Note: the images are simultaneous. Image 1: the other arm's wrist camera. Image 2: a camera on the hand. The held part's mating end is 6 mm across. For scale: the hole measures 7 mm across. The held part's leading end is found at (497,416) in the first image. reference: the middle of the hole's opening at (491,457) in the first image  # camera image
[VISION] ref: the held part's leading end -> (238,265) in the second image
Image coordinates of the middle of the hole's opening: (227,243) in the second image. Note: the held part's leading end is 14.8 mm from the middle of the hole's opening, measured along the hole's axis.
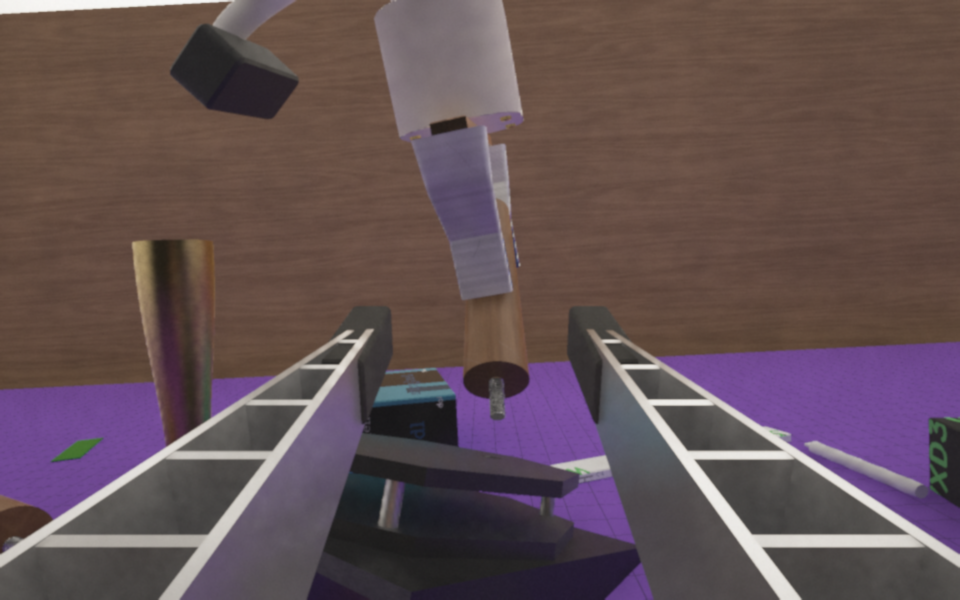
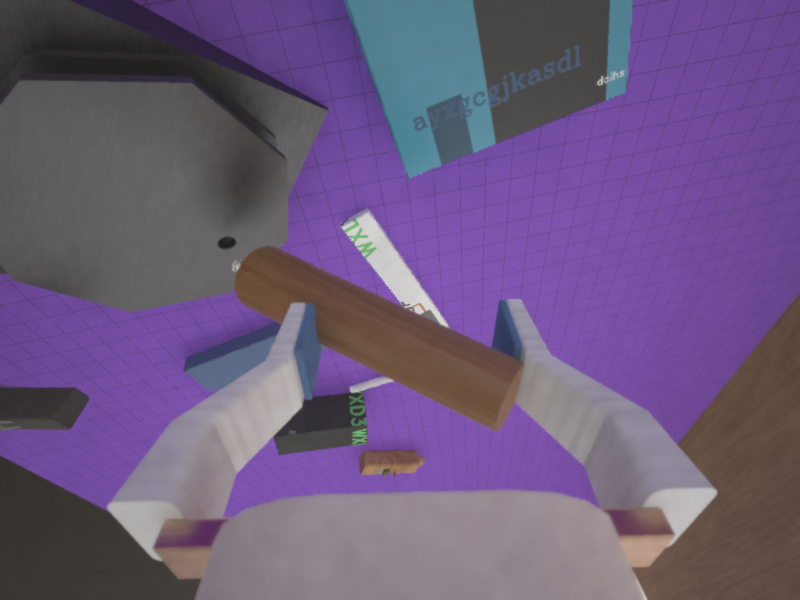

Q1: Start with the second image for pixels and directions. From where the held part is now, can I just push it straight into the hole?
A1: Not yet. Tilt the held part's rear end 29° to the left and 16° further from the camera, pivoting on its leading end. Shift the held part 2 mm to the left. Then push it straight in.
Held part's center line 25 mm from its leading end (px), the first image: (495,363)
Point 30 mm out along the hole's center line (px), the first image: (503,376)
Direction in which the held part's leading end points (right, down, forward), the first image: [0.01, 0.73, -0.68]
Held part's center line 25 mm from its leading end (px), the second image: (278,285)
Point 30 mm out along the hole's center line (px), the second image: (241,293)
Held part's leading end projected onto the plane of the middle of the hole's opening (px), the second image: (230,242)
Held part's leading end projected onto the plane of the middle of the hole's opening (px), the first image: (492,456)
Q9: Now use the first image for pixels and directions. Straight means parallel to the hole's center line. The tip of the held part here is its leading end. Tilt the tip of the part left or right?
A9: Left
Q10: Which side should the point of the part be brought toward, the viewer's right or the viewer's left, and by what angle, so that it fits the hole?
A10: The viewer's left, 9°
